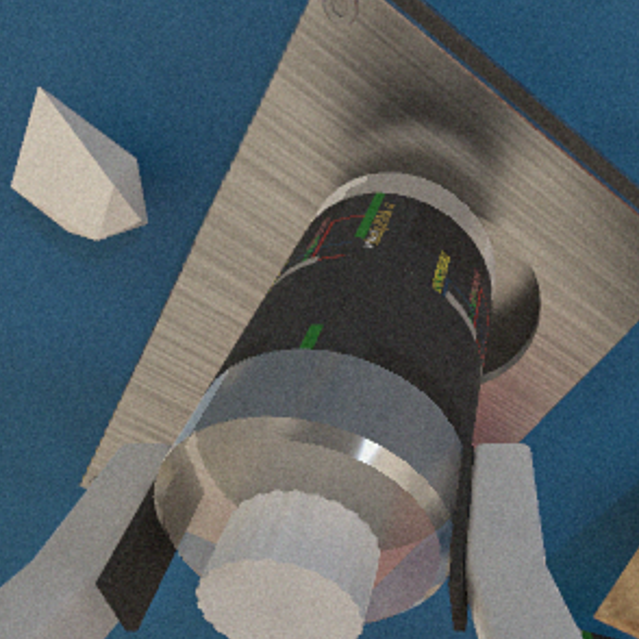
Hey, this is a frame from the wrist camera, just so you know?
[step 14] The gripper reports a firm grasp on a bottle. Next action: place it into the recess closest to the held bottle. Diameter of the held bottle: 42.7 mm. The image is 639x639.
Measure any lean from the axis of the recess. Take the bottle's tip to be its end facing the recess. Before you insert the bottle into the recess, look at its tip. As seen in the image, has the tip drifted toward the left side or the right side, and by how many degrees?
The right side, 2 degrees

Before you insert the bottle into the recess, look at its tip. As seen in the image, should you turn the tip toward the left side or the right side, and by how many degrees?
The left side, 2 degrees

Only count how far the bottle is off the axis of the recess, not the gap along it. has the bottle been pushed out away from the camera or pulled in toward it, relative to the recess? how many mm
pulled in toward the camera, 12 mm

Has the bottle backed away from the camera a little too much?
No

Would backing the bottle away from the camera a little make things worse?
No

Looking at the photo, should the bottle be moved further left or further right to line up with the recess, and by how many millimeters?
Further right, 11 mm
